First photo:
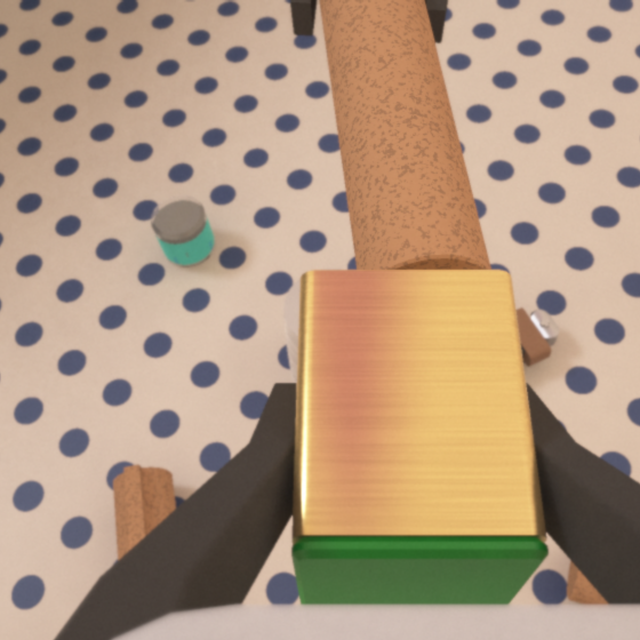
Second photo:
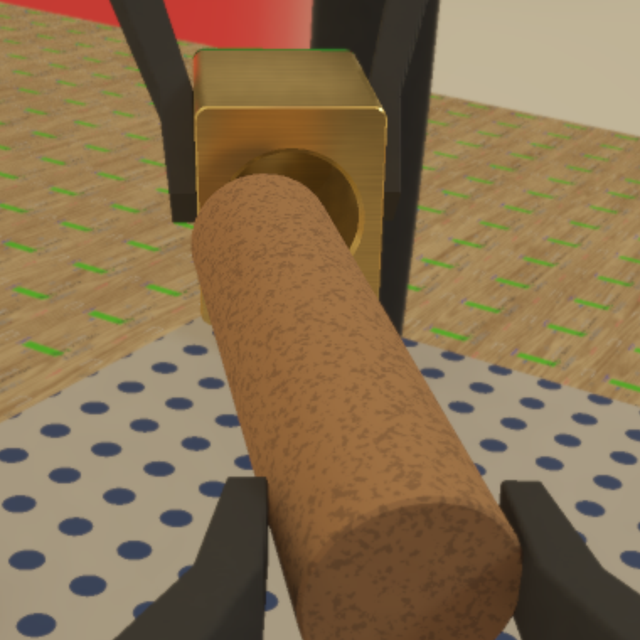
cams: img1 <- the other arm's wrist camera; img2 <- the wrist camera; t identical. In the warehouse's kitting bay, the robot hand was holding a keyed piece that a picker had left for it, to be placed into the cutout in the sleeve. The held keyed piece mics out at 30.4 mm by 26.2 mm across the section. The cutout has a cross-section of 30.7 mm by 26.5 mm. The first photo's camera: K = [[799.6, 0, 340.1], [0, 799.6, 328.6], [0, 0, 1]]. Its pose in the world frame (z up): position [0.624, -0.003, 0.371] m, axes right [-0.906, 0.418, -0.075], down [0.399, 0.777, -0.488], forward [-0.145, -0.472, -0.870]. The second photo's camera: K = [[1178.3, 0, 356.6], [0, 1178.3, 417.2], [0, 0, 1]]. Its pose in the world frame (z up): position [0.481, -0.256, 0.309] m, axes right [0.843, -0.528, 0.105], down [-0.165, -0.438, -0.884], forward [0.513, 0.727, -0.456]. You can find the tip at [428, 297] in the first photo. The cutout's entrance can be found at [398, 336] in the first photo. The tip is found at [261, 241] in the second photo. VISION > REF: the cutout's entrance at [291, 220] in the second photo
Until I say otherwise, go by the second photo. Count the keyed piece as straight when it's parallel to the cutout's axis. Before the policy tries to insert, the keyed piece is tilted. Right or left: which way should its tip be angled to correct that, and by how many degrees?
Right, 6 degrees
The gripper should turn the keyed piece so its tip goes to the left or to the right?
So the tip goes to the right.
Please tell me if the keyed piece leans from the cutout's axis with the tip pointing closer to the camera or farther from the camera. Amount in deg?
1° closer
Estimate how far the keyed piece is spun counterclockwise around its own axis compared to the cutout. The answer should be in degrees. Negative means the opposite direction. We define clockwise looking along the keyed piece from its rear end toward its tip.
0
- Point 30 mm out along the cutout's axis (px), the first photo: [393, 212]
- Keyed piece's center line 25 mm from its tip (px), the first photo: [409, 199]
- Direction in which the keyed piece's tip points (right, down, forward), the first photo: [0.10, 0.85, -0.52]
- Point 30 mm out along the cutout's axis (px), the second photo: [304, 283]
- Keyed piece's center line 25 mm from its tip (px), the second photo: [285, 297]
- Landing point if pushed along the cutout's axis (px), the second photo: [259, 223]
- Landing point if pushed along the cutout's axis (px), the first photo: [430, 337]
